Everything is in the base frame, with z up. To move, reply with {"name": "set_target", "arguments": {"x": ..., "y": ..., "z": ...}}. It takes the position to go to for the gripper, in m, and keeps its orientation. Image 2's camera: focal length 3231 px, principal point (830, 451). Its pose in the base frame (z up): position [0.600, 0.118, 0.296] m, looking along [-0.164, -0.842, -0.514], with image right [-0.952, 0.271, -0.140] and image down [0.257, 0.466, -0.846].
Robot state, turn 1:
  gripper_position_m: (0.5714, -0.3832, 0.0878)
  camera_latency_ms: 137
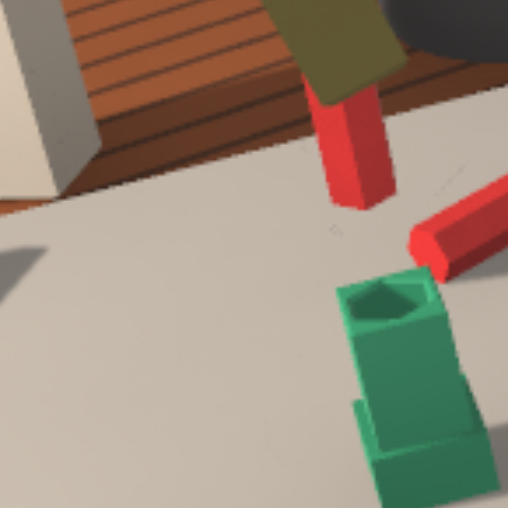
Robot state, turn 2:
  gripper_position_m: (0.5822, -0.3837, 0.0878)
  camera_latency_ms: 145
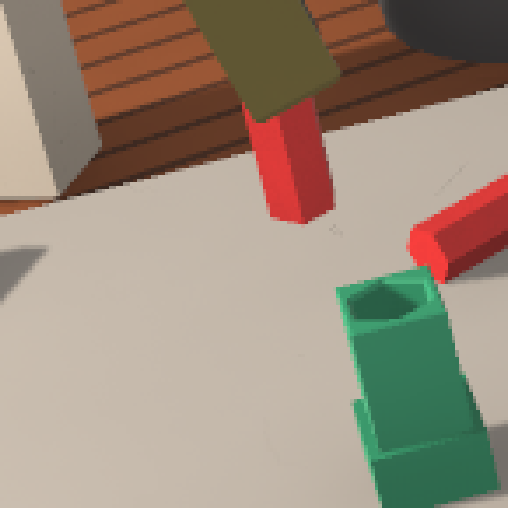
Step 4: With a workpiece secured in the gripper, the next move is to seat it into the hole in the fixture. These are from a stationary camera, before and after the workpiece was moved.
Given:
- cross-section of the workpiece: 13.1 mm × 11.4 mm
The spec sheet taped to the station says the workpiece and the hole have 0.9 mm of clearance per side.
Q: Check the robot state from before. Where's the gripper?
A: (0.5822, -0.3837, 0.0878)

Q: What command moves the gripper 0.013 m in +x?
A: {"name": "set_target", "arguments": {"x": 0.5952, "y": -0.3837, "z": 0.0878}}

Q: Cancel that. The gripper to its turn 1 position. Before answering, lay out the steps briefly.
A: Now at (0.5822, -0.3837, 0.0878)
Move by (-0.0108, 0.0005, 0.0000)
x: 0.5822 - 0.0108 = 0.5714
y: -0.3837 + 0.0005 = -0.3832
z: 0.0878 + 0.0000 = 0.0878
=> {"name": "set_target", "arguments": {"x": 0.5714, "y": -0.3832, "z": 0.0878}}
